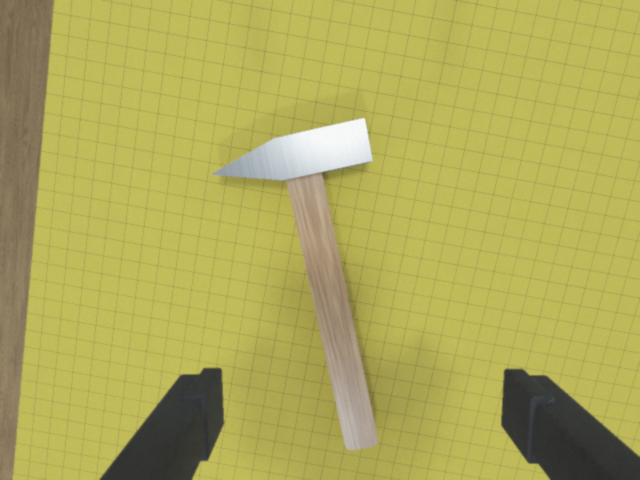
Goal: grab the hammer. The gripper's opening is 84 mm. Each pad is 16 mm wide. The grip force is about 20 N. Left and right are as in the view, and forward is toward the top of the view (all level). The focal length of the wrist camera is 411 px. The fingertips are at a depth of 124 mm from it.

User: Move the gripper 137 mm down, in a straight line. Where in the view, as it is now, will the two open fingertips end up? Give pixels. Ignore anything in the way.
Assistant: (277, 286) and (410, 286)

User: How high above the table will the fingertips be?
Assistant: 15 mm

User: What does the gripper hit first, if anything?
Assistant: Nothing

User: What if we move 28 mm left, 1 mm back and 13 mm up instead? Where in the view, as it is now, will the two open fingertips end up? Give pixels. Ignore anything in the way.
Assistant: (111, 421) and (417, 422)

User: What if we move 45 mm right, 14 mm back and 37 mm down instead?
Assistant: (361, 382) and (575, 382)

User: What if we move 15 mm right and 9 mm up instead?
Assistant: (269, 412) and (570, 414)

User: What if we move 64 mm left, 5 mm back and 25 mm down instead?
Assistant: (67, 371) and (294, 372)

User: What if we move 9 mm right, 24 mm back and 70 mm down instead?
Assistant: (280, 367) and (455, 368)

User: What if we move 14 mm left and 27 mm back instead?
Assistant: (182, 475) and (451, 477)

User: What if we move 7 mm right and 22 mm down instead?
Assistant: (258, 365) and (495, 365)

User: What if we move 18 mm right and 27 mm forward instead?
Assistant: (283, 309) and (571, 309)
